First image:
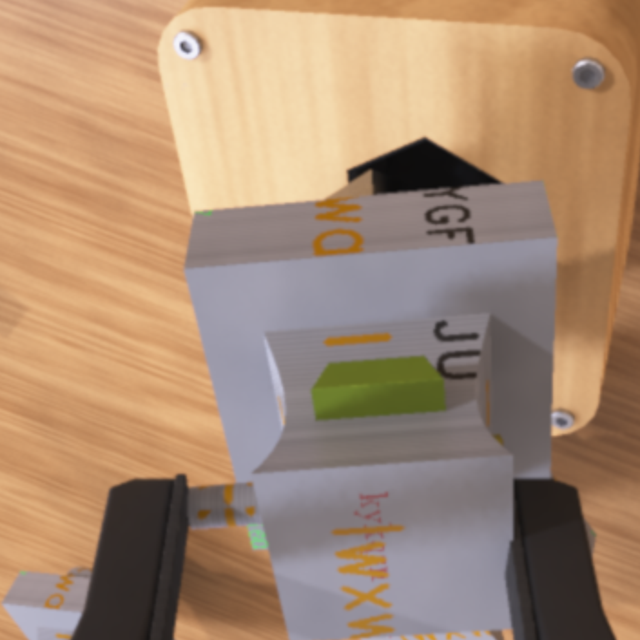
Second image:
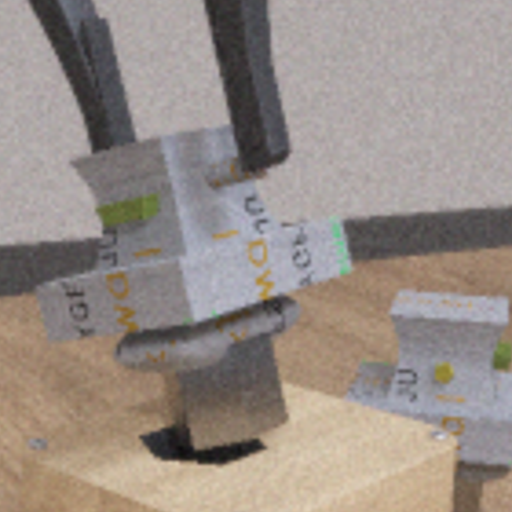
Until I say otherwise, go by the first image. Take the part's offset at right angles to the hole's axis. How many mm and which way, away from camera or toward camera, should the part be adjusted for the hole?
4.1 mm toward the camera.

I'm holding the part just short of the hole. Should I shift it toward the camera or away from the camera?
I should shift it toward the camera.

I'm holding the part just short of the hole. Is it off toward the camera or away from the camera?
It's off away from the camera.

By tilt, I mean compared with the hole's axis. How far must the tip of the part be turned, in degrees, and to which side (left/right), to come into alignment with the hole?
14.8 degrees, right

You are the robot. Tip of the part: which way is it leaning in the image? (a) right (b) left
b

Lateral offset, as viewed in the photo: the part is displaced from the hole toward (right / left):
Left

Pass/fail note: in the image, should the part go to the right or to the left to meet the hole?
To the right

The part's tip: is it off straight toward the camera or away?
Away, by 8.9°.

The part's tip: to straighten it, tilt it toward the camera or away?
Toward, by 8.9°.

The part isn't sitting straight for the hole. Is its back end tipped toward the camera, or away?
Toward
